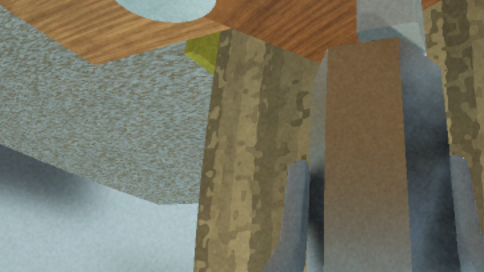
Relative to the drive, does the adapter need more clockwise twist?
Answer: No.
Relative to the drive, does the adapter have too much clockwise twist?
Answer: Yes.
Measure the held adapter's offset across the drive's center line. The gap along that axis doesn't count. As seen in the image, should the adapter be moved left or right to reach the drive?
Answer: Right
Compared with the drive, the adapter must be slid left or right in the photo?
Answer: Right
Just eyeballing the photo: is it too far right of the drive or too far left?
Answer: It's too far left.
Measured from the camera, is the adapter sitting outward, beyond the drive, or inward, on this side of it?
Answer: Outward
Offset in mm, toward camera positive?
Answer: -2 mm
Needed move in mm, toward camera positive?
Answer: 2 mm
